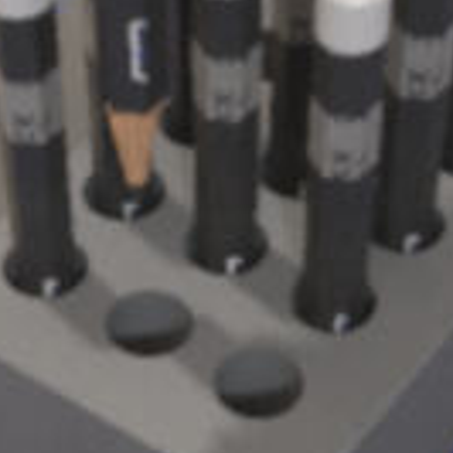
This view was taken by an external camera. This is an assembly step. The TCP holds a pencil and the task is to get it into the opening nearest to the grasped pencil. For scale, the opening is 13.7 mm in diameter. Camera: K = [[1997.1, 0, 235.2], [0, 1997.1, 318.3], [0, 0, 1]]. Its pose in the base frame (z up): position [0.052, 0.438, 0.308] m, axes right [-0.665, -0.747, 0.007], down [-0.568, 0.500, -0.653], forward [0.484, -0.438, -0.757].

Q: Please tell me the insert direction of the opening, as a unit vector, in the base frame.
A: [0.00, 0.00, -1.00]
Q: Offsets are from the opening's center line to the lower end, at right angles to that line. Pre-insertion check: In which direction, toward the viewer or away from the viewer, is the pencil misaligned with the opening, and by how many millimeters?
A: Away from the viewer, 6 mm
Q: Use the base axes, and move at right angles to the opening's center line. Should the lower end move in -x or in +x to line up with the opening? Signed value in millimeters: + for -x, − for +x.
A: +5
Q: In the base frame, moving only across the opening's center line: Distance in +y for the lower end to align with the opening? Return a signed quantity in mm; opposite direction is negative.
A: +3
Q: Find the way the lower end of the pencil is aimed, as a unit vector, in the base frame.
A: [0.00, 0.00, -1.00]
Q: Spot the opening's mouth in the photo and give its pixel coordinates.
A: (149, 323)
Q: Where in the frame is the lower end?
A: (138, 204)
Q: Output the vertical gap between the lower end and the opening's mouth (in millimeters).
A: 20 mm
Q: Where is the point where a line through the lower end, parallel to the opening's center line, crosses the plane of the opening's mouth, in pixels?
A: (142, 294)
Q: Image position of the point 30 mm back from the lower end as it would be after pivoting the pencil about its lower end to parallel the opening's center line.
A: (131, 50)
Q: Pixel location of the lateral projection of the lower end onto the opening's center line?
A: (145, 233)
